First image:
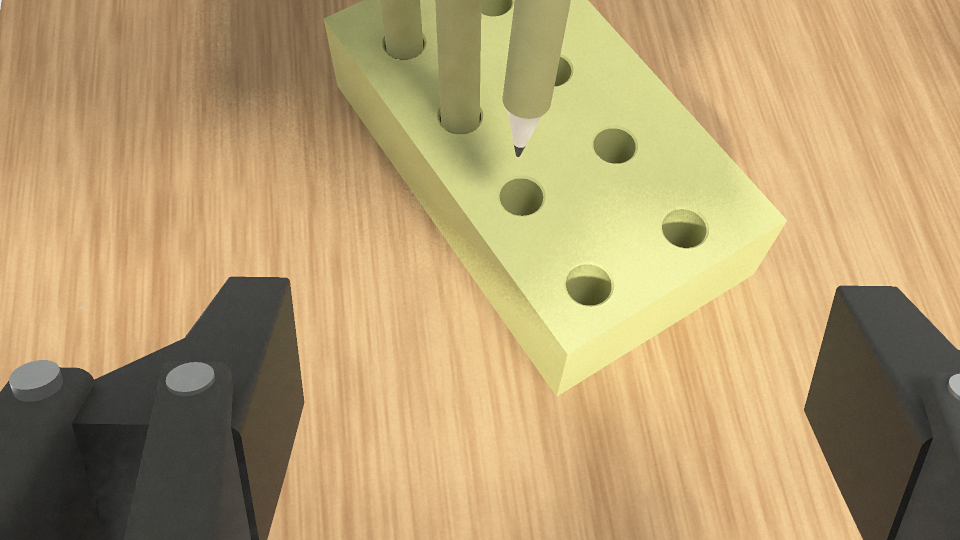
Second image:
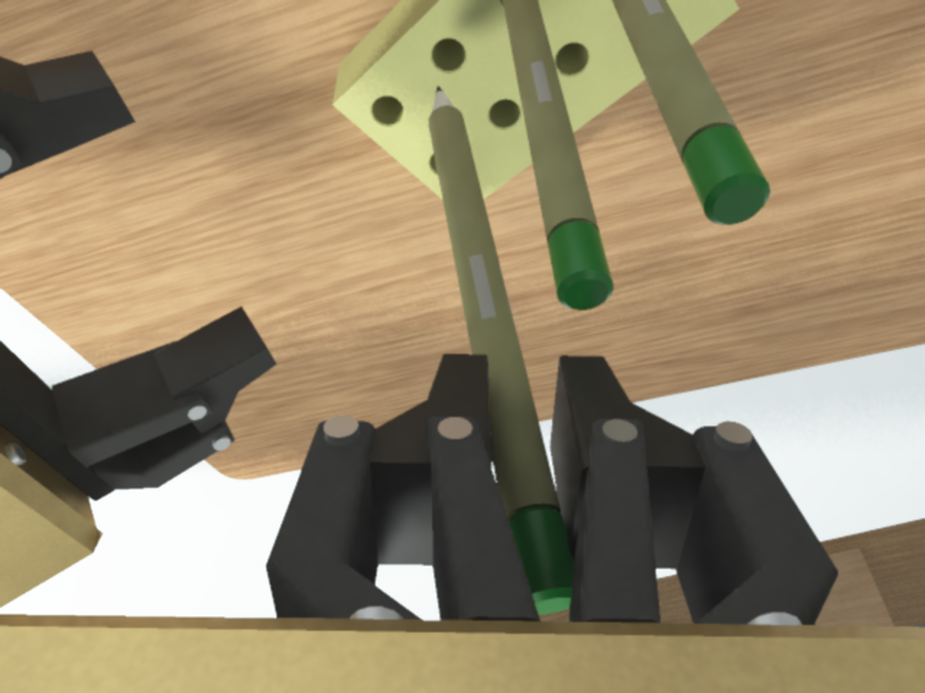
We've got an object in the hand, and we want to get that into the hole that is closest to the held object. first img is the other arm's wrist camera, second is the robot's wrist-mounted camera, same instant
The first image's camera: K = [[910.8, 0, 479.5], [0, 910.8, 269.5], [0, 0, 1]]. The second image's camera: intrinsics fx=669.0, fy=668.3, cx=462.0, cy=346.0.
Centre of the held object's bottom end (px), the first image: (518, 155)
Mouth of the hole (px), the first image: (521, 195)
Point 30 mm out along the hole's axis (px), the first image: (529, 112)
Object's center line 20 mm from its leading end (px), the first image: (529, 83)
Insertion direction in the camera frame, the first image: [-0.01, 0.45, 0.89]
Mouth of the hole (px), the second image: (448, 55)
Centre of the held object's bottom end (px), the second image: (438, 87)
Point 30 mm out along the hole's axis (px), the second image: (451, 111)
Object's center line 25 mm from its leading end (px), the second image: (450, 143)
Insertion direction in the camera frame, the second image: [-0.04, -0.76, 0.65]
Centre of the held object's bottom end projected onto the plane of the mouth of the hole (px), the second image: (437, 51)
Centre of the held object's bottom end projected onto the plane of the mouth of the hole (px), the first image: (513, 207)

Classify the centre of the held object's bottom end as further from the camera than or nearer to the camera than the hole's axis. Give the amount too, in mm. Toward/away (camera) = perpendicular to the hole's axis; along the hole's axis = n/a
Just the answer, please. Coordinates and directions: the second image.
1 mm nearer

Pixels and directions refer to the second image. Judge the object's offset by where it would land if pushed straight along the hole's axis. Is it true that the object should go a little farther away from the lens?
Yes

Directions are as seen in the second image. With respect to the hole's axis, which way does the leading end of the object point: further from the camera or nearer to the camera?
Nearer

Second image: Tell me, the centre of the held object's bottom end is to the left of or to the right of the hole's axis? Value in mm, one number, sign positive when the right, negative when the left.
-3

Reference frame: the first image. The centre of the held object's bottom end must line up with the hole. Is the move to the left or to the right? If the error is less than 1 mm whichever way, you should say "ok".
Right

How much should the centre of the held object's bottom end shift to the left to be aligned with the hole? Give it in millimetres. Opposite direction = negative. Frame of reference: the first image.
-1

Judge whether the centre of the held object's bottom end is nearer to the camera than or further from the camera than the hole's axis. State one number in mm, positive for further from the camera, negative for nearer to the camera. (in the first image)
-3

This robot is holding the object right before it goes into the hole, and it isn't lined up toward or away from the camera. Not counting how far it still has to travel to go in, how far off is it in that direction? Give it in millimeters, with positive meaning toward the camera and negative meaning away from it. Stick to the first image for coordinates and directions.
+3 mm
